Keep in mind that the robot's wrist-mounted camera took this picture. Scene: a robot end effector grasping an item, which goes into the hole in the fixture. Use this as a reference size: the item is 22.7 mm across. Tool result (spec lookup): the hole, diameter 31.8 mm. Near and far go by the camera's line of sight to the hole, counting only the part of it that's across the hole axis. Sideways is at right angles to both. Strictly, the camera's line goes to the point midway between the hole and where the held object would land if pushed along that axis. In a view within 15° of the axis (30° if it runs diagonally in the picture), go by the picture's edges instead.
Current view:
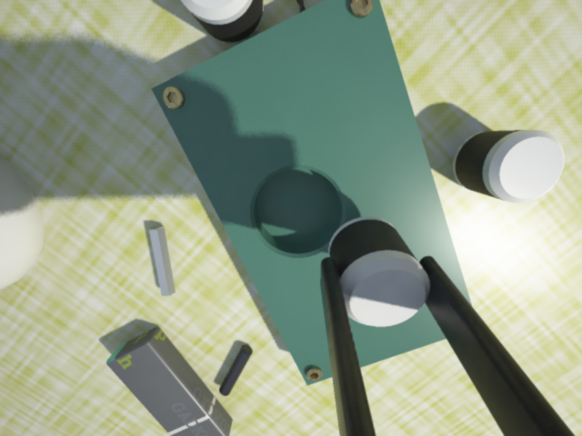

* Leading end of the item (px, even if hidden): (362, 244)
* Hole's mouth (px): (297, 213)
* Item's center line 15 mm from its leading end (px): (375, 273)
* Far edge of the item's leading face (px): (369, 266)
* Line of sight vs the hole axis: 15°
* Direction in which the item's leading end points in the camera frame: [-0.02, -0.46, 0.89]
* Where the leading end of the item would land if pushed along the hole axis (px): (355, 234)

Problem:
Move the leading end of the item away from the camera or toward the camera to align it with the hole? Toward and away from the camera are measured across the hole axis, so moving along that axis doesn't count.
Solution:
Toward

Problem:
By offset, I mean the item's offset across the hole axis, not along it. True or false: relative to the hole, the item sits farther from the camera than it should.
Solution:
True

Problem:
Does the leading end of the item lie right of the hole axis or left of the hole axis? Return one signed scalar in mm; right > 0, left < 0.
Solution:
16.9

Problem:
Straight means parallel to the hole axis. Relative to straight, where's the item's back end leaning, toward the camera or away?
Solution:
It's leaning away from the camera.
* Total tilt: 12°
